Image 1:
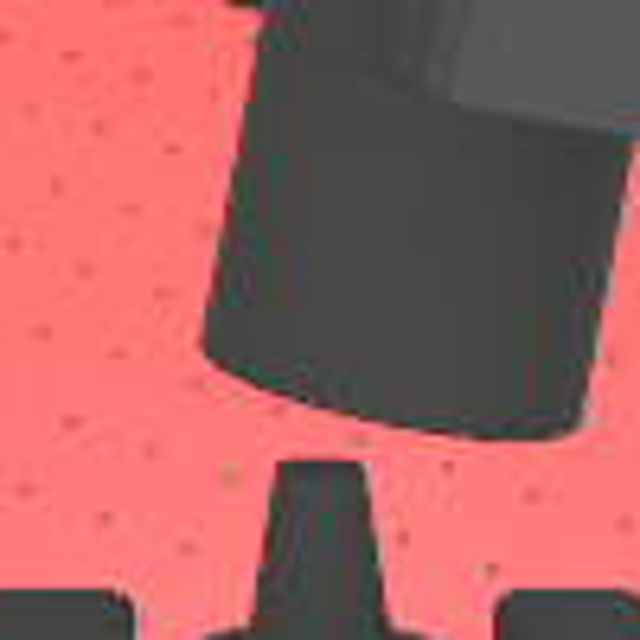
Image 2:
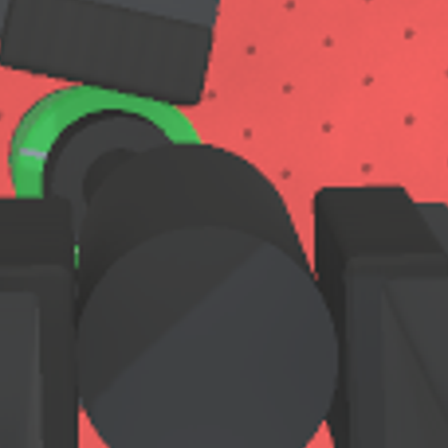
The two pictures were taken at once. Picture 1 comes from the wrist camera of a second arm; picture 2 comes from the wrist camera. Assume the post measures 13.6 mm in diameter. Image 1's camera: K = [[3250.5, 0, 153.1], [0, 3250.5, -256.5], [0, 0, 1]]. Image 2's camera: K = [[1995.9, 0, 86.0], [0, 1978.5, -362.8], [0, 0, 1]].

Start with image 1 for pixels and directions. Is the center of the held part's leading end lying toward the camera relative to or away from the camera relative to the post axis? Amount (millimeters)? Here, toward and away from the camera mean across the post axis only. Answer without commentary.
away, 5.8 mm
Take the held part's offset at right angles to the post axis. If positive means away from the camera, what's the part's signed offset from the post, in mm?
+5.8 mm
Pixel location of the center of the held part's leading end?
x=388, y=387
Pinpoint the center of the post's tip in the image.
x=319, y=466
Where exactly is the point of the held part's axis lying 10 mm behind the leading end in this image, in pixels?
x=428, y=175
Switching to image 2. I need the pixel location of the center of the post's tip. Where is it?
x=127, y=192
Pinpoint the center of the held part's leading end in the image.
x=187, y=251
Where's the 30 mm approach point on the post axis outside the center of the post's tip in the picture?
x=154, y=212
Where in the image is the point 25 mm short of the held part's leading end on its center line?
x=203, y=343
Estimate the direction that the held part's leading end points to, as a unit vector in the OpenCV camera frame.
[0.00, 0.05, 1.00]
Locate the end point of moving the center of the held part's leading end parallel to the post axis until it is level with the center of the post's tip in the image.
x=184, y=248
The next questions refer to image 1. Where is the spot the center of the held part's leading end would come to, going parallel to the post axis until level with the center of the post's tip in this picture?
x=388, y=439
